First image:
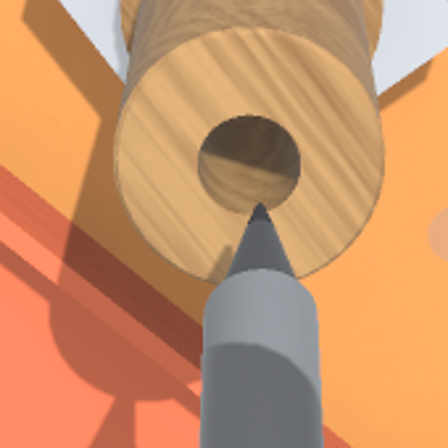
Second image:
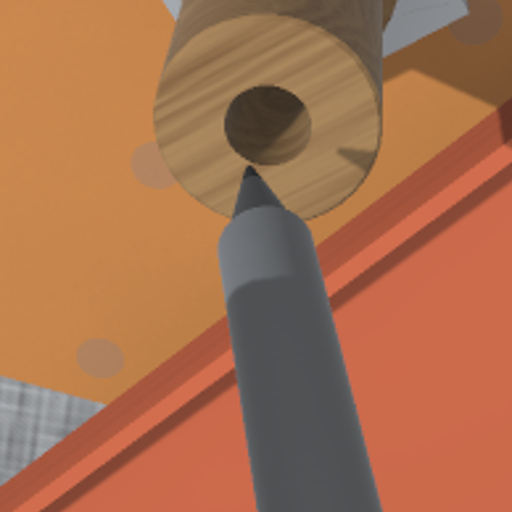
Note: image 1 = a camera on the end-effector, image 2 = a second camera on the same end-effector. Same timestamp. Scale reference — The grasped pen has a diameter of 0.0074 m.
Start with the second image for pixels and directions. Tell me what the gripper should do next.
Swing the grasped pen's rear end 9° left, pivoting on its leading end. Shift the grasped pen 1 mm right and 1 mm to the far side. Then slide it straight in.
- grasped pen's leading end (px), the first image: (260, 208)
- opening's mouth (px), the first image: (249, 165)
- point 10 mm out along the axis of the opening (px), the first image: (248, 217)
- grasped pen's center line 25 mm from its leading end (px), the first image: (261, 429)
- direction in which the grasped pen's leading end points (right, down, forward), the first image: [0.01, -0.69, 0.73]
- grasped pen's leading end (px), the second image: (249, 169)
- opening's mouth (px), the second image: (267, 126)
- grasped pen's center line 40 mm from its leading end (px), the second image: (308, 458)
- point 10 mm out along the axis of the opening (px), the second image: (261, 176)
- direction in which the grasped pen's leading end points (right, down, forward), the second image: [-0.14, -0.58, 0.80]
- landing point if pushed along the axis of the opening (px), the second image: (257, 116)
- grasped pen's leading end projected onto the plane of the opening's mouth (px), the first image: (260, 153)
